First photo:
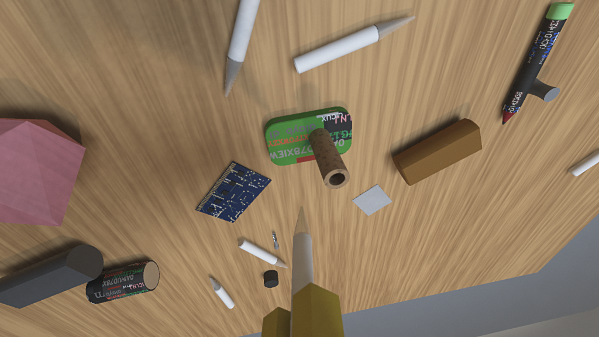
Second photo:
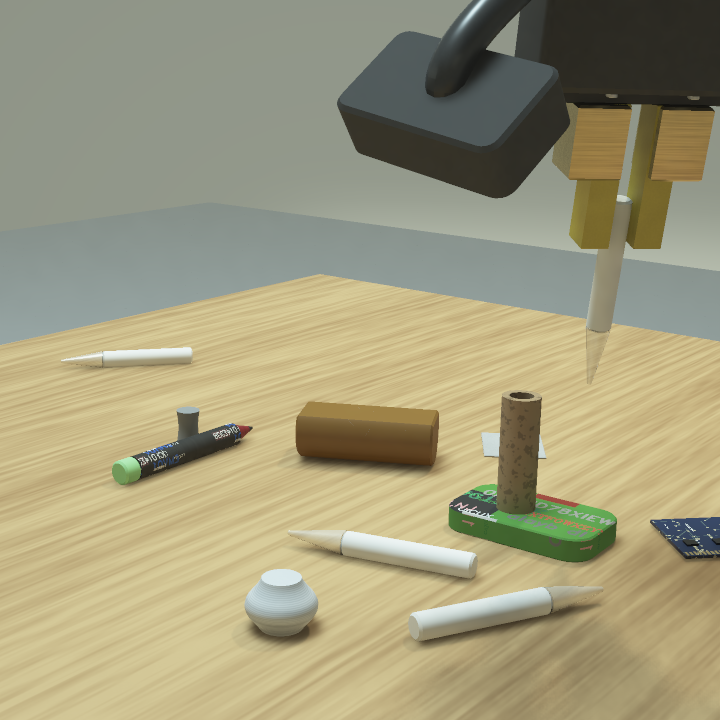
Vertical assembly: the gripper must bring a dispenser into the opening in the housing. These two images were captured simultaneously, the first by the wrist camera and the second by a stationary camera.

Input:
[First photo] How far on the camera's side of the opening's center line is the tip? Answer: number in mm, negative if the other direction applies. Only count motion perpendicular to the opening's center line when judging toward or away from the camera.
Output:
-7.3

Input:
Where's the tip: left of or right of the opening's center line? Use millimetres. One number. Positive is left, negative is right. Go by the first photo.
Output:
28.7

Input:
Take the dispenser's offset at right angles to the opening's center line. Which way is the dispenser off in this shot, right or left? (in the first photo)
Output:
It's off to the left.

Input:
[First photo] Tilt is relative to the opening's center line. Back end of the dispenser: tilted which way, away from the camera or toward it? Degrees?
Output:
Toward the camera, 9°

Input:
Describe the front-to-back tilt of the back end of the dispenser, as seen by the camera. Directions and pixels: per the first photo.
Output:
Leaning toward the camera
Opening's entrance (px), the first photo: [337, 179]
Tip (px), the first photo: [301, 207]
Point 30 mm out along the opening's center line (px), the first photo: [351, 212]
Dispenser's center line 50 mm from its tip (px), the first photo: [302, 272]
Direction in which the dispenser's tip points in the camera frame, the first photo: [0.00, -0.54, 0.84]
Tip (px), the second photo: [589, 383]
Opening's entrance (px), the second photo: [521, 395]
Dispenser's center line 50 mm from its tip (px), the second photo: [606, 280]
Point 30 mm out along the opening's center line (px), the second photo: [525, 331]
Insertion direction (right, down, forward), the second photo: [-0.02, 0.97, 0.25]
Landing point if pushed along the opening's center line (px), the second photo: [587, 400]
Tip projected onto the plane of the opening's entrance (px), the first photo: [299, 199]
